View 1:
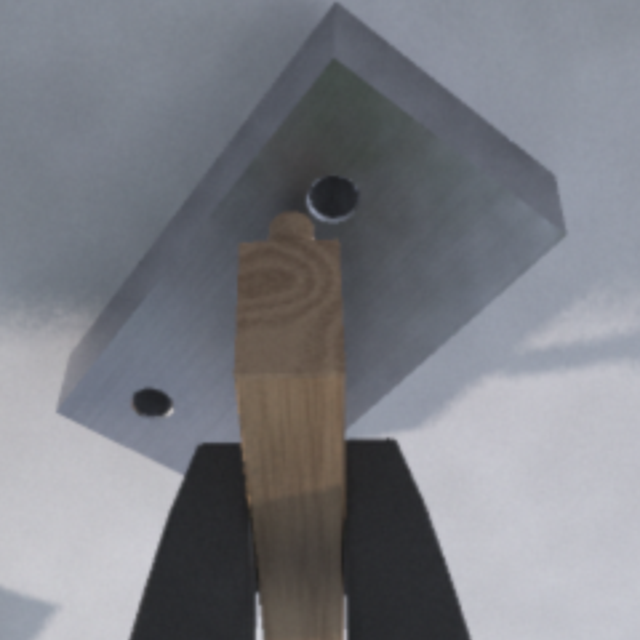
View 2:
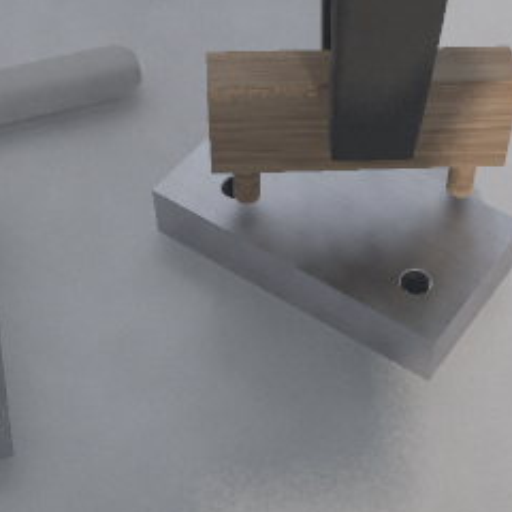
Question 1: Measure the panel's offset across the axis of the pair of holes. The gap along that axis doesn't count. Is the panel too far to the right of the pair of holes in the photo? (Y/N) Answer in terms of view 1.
Y
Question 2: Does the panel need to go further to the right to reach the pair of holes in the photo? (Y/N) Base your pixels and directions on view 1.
N
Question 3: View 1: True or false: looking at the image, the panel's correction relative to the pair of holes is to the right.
False
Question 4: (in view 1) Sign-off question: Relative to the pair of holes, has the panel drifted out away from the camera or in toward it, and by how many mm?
Out away from the camera, 6 mm
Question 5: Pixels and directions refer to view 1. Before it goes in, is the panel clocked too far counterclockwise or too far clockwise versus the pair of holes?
counterclockwise
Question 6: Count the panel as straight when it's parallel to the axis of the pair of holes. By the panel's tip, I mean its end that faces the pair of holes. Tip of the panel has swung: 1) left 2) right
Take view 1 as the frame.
1
